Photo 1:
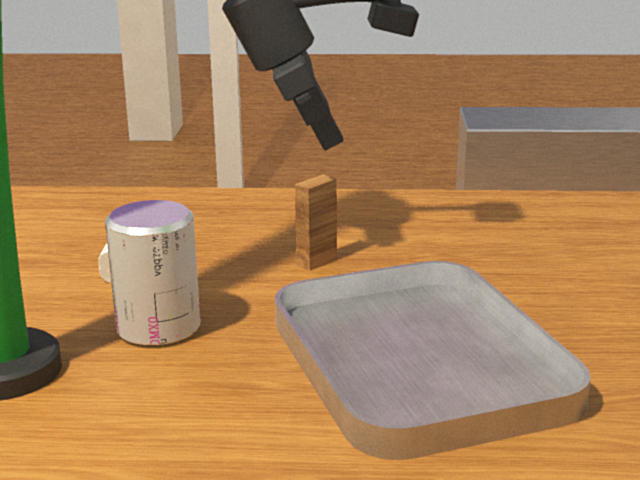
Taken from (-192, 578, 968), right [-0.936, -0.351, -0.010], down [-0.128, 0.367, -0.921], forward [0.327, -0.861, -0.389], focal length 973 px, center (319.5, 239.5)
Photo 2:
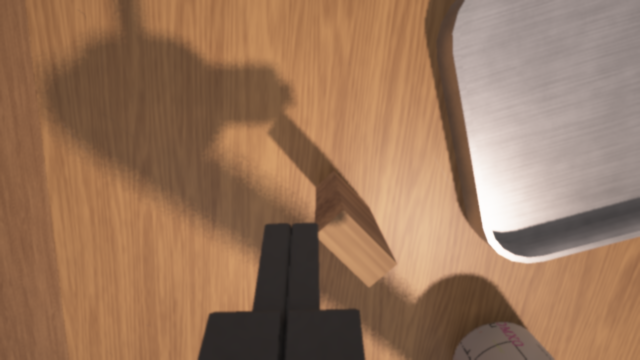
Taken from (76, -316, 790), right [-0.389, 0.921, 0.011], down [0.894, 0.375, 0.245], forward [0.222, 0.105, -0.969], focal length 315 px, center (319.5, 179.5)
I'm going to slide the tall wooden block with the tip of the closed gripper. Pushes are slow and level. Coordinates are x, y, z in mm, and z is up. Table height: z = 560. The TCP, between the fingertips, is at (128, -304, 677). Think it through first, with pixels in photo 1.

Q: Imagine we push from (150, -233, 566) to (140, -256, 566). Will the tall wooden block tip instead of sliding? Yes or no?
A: Center of mass: (316, 222)
Path: (289, 269) to (306, 261)
The push is 6 mm up, and the edge of the base is 20 mm past the center of mass.
Tipping takes table friction over about 3.3, and most tables have less.
Answer: No
